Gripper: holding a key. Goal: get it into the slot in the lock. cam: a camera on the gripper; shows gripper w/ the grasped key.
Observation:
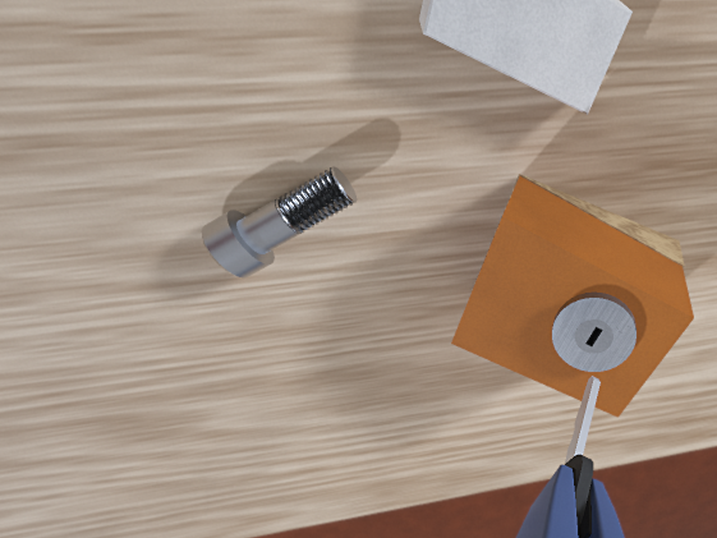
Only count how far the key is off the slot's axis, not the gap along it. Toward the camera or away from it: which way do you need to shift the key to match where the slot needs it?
Toward

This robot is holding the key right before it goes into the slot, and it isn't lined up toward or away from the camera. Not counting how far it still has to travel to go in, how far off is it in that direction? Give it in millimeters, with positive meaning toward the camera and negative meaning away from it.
-1 mm

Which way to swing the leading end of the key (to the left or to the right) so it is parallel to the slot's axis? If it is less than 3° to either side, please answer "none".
left

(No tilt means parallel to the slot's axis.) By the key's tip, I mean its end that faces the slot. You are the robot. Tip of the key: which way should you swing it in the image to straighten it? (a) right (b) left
b

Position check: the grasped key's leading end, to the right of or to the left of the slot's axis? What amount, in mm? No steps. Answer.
0 mm

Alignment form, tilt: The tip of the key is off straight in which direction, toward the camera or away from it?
The tip is off straight by 14.9° toward the camera.

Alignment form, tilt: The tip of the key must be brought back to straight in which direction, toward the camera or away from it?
The tip must be brought back 14.9° away from the camera.
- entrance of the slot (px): [593, 336]
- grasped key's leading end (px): [593, 379]
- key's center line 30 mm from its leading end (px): [573, 458]
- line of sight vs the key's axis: 51.1°
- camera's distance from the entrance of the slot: 18.4 cm
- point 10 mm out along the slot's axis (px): [593, 352]
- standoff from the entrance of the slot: 23 mm
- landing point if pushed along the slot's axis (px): [595, 340]
